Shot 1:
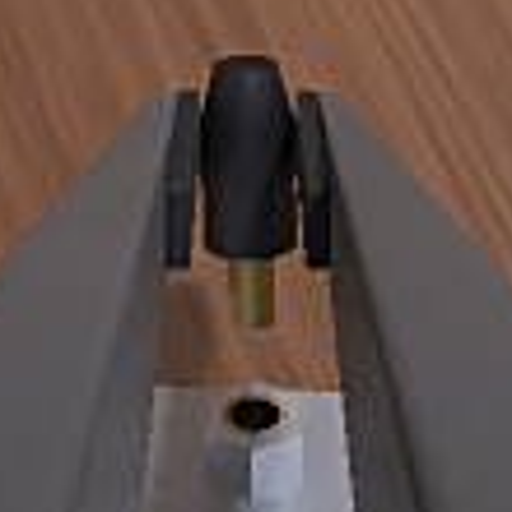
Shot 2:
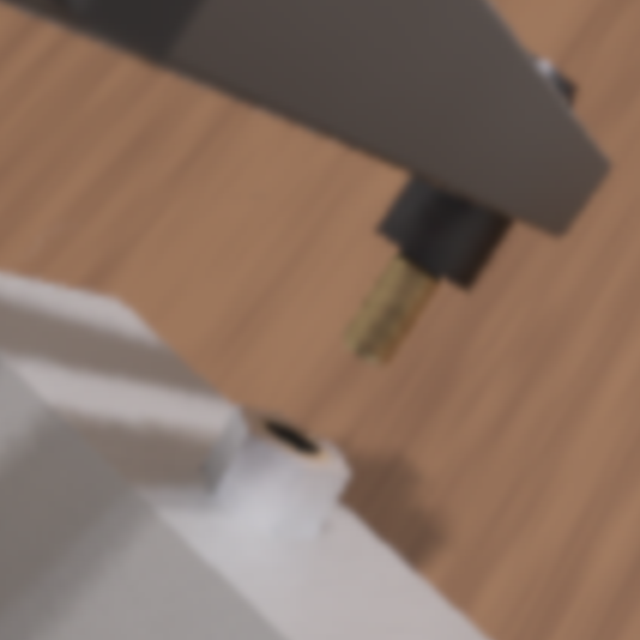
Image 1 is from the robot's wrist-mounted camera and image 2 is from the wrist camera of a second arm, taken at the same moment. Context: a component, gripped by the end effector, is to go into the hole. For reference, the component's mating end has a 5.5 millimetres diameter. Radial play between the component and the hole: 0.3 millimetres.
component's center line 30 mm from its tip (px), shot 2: [530, 94]
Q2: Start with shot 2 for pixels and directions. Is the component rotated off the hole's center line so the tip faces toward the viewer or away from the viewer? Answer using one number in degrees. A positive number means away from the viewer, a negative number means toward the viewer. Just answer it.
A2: -8
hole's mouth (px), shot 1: [255, 414]
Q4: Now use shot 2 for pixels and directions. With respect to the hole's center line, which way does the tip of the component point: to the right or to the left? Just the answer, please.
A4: left
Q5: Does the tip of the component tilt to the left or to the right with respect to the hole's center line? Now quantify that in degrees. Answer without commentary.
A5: left, 3 degrees
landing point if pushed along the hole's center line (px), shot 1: [253, 396]
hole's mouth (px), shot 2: [293, 439]
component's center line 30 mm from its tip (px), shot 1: [245, 89]
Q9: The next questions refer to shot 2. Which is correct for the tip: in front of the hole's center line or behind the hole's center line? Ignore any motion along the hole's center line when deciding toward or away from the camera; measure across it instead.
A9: behind
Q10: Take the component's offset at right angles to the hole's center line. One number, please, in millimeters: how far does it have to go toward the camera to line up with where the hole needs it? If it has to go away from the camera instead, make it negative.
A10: +3.0 mm
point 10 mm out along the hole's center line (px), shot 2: [341, 354]
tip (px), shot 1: [253, 327]
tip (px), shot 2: [361, 355]
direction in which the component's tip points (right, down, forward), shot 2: [-0.55, 0.81, 0.19]
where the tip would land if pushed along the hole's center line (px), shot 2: [313, 441]
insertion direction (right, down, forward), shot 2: [-0.50, 0.80, 0.33]
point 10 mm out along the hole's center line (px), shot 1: [255, 345]
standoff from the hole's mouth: 10.1 mm
